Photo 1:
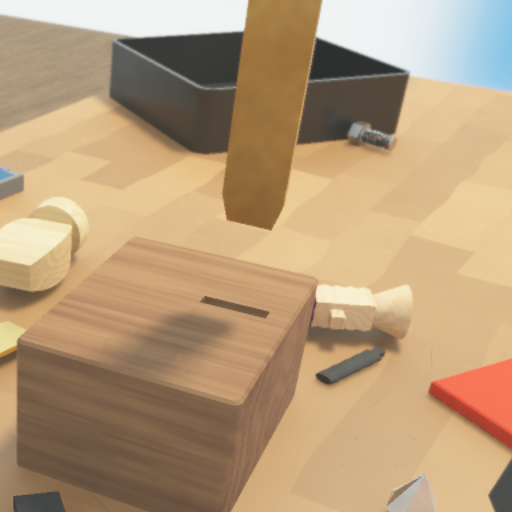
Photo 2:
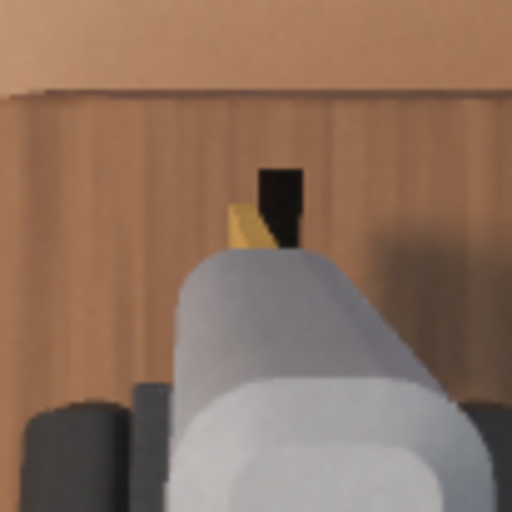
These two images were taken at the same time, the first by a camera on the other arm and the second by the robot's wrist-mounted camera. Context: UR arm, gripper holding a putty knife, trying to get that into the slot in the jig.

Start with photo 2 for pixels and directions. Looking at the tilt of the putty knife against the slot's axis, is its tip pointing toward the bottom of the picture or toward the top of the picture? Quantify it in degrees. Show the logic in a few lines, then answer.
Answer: Tip at [239, 290]
50 mm back along its center line: [255, 354]
If it were straight, that would be at [187, 370]
The difference has a component of 16.9 px toward the top of the picture
At about 13.7 px/mm, that's 16.9 / 13.7 = 1.2 mm
Its tail end leans asin(1.2 / 50) = 1° that way, so its tip points toward the bottom of the picture
Answer: Down, 1°
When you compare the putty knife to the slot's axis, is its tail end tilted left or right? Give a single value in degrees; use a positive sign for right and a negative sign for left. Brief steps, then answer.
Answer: Tip at [239, 290]
50 mm back along its center line: [255, 354]
If it were straight, that would be at [187, 370]
The difference has a component of 68.3 px right
At about 13.81 px/mm, that's 68.3 / 13.81 = 4.9 mm
Its tail end leans asin(4.9 / 50) = 6° that way, so its tip points left
Answer: 6
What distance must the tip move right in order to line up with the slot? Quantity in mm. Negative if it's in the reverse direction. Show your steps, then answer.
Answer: Tip at [239, 290], slot at [279, 262]
Gap along the axis ≈ 25.1 mm
Pushed straight in, it lands at [257, 263]
Its miss has a component of 22.3 px left
Scale that way ≈ 9.35 px/mm
Offset = 22.3 / 9.35 = 2.4 mm
Answer: 2.4
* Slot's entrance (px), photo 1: [234, 306]
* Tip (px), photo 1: [249, 224]
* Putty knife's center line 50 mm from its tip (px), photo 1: [278, 43]
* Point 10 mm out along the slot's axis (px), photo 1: [239, 276]
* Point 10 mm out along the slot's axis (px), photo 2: [274, 273]
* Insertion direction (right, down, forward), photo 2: [0.10, -0.12, 0.99]
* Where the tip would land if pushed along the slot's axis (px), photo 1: [236, 303]
